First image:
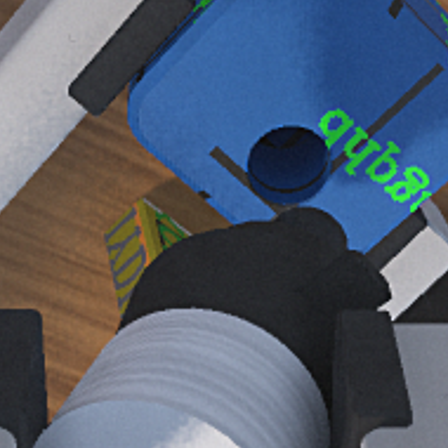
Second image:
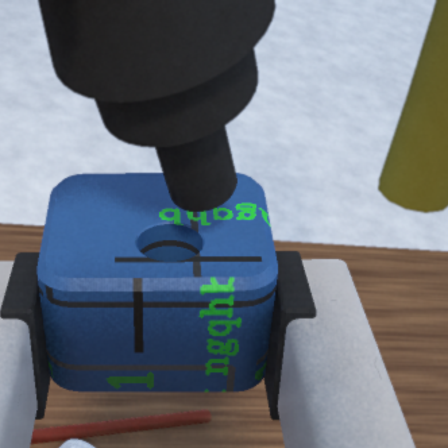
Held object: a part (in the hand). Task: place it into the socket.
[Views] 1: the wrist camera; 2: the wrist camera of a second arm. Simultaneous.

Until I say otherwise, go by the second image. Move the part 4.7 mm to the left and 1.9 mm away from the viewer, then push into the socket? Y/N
No. Tilt the part's tail end 14° to the right and 11° away from the viewer, pivoting on its tip. Then make that move, and slide it straight in.
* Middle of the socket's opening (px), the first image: [289, 166]
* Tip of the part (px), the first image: [308, 243]
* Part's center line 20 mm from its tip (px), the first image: [262, 323]
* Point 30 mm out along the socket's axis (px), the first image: [303, 293]
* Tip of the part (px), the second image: [203, 188]
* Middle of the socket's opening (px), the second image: [169, 241]
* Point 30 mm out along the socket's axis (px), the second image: [172, 44]
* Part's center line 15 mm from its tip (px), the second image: [180, 101]
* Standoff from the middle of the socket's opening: 10.3 mm
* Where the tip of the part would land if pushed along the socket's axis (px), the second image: [201, 249]
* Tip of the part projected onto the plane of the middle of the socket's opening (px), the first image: [303, 202]
